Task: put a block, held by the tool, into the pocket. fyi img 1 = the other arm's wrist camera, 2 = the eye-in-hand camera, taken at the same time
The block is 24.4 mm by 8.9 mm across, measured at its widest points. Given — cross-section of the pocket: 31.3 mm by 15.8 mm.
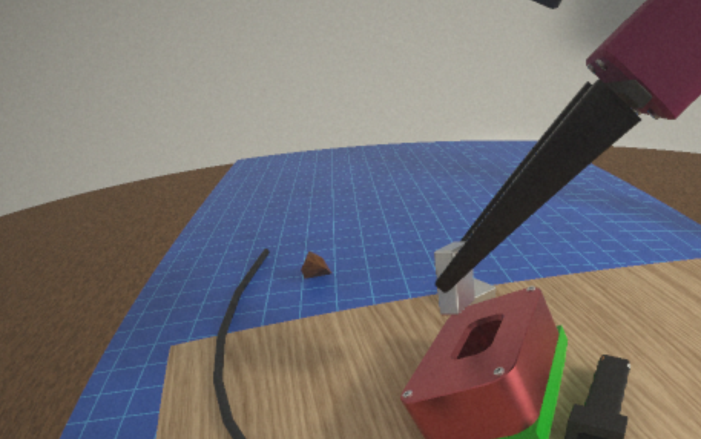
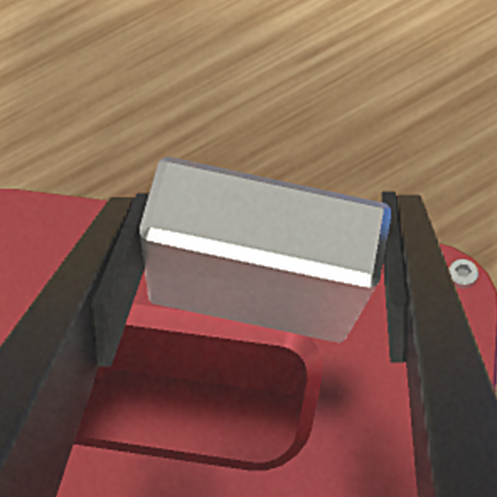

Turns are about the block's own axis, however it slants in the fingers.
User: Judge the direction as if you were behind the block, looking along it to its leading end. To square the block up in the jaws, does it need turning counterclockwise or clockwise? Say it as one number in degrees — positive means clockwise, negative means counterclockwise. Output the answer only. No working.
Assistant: -10.7
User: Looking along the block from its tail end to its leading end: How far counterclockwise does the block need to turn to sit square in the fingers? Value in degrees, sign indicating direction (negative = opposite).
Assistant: 10.7
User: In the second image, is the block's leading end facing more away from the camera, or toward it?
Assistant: Away
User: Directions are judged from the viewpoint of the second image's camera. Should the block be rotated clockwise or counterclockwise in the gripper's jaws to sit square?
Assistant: Counterclockwise
